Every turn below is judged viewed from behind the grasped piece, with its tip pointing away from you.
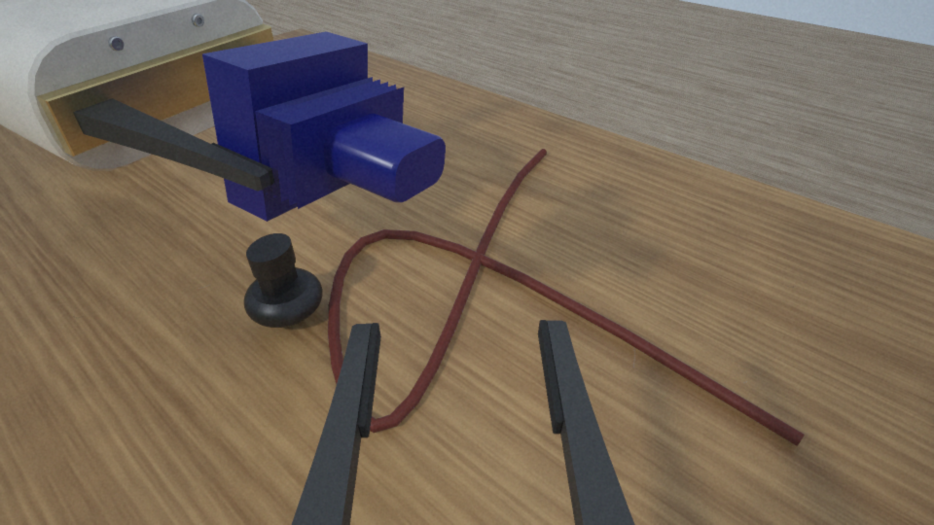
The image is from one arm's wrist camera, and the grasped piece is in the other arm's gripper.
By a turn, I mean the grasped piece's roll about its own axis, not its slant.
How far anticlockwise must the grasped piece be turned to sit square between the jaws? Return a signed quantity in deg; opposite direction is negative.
-7
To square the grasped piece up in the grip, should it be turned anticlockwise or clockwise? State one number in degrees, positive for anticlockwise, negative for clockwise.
-7
